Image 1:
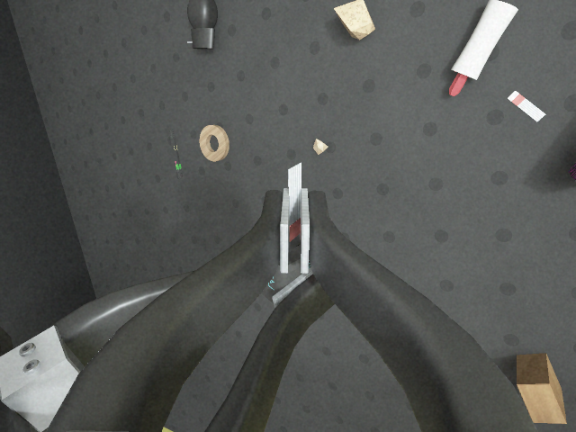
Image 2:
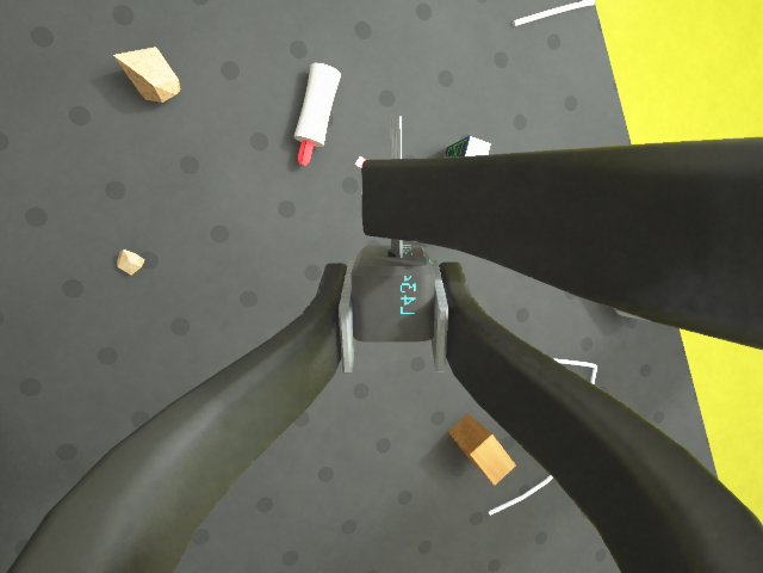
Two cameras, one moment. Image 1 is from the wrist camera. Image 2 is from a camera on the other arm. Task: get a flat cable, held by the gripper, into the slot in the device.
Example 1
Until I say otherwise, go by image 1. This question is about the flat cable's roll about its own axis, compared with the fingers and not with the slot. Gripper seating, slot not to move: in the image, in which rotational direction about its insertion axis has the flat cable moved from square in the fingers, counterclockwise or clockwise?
Clockwise

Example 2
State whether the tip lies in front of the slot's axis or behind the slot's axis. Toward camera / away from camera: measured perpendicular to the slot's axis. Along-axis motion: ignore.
In front

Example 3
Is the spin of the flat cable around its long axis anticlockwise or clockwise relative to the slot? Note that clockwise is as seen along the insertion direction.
Anticlockwise
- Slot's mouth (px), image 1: (298, 243)
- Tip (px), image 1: (295, 246)
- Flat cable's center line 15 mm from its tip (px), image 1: (295, 207)
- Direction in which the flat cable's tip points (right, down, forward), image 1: [0.01, 0.88, 0.47]
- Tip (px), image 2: (396, 254)
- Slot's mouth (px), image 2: (391, 253)
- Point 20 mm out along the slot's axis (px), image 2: (391, 164)
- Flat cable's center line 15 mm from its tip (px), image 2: (396, 187)
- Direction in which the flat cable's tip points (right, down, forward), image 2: [0.01, 0.96, 0.27]
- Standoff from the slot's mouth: 0.0002 m
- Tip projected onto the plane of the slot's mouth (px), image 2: (396, 255)
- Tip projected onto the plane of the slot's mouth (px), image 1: (295, 247)
